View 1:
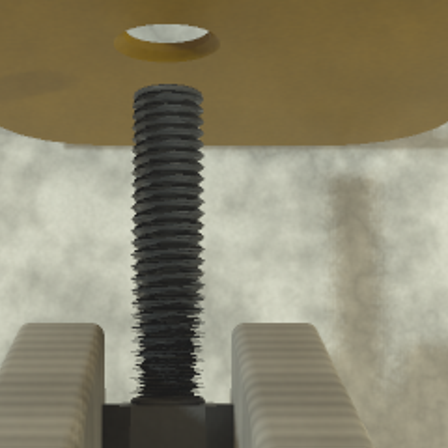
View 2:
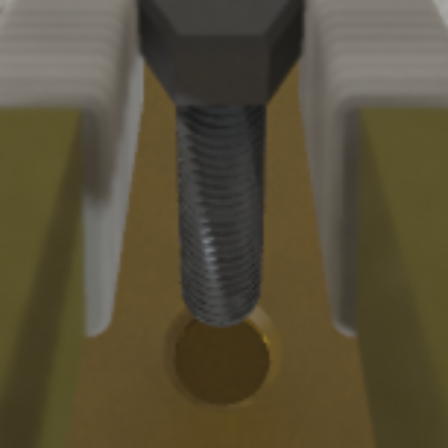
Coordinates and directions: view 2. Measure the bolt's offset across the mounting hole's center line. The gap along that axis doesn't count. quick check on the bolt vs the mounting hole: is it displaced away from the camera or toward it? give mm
away from the camera, 3 mm
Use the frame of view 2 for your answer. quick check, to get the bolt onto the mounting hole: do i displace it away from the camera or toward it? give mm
toward the camera, 3 mm
